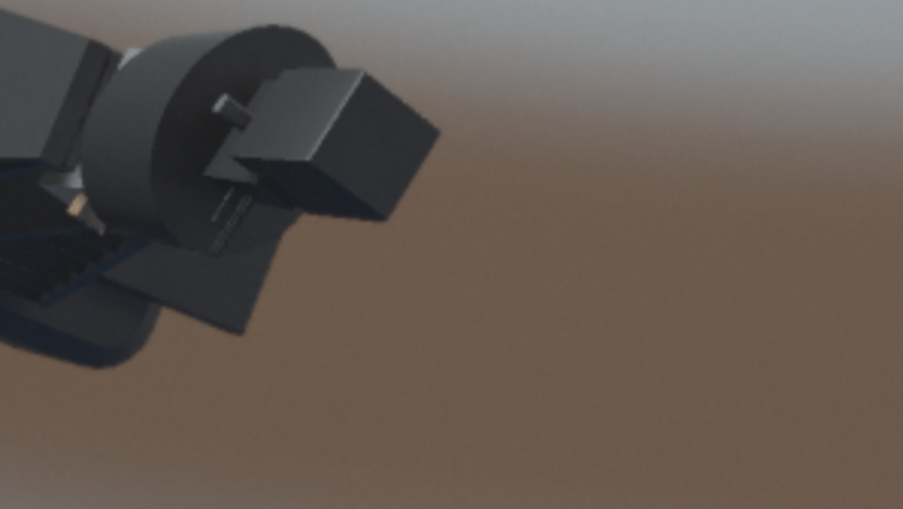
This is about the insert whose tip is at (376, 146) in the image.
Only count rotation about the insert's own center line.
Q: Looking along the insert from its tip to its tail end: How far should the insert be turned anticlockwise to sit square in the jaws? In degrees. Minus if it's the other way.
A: 11
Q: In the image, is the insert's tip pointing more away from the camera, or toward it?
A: Toward
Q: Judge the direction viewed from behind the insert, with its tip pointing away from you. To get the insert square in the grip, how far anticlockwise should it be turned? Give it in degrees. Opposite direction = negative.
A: -11
